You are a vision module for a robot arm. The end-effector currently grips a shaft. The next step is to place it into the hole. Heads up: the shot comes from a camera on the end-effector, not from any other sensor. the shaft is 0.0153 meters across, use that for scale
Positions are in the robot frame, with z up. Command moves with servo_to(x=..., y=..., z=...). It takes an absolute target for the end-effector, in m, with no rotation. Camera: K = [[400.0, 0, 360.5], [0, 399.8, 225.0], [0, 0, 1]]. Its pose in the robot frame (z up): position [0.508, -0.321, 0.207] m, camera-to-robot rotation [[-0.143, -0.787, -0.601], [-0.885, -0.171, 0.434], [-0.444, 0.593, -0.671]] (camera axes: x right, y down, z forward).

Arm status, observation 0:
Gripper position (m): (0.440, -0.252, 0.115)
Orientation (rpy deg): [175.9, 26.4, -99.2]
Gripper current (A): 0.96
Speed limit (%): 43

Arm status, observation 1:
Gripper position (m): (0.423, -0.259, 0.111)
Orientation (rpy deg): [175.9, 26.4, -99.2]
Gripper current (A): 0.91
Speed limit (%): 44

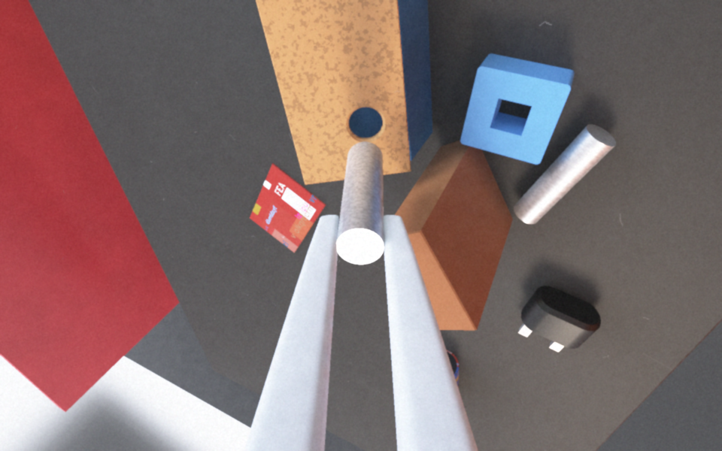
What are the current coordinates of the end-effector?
(0.423, -0.259, 0.111)

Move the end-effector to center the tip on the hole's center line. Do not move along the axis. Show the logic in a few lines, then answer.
Now at (0.423, -0.259, 0.111)
Move by (0.008, -0.001, -0.001)
x: 0.423 + 0.008 = 0.431
y: -0.259 - 0.001 = -0.260
z: 0.111 - 0.001 = 0.110
Answer: servo_to(x=0.431, y=-0.260, z=0.110)

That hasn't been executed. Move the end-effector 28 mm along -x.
servo_to(x=0.395, y=-0.259, z=0.111)
